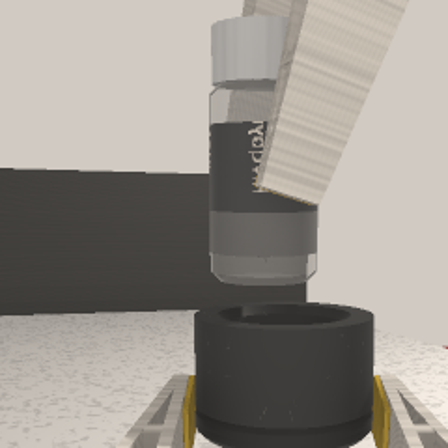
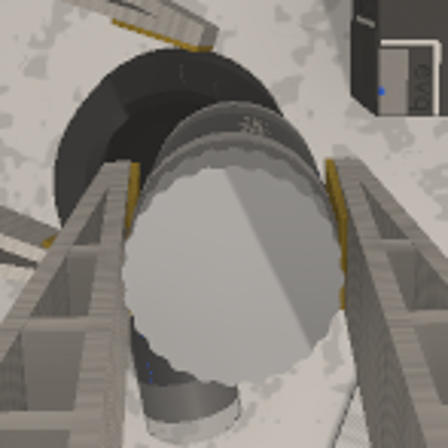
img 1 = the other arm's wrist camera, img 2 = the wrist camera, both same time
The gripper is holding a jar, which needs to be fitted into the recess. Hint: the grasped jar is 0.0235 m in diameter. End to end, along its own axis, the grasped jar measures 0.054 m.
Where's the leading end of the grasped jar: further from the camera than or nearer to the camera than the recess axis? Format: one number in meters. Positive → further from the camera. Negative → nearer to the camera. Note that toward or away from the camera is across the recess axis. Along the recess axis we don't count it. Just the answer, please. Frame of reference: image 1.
0.0076

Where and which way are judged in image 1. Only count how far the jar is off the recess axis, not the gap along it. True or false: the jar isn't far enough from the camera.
False

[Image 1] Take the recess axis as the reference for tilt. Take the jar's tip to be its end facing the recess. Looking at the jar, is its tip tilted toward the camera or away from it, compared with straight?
away

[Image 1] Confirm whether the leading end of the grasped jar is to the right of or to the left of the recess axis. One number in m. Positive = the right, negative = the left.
-0.0044
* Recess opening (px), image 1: (283, 313)
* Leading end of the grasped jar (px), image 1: (263, 279)
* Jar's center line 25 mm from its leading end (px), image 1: (264, 164)
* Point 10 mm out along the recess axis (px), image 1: (284, 266)
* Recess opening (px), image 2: (177, 184)
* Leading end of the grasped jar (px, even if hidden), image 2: (235, 181)
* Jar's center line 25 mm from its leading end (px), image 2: (234, 216)
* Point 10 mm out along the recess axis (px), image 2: (176, 197)
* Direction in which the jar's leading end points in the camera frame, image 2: [0.06, -0.06, 1.00]
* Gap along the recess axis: 0.0066 m
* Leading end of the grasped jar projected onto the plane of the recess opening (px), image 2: (234, 172)
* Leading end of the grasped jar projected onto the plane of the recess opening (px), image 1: (263, 308)
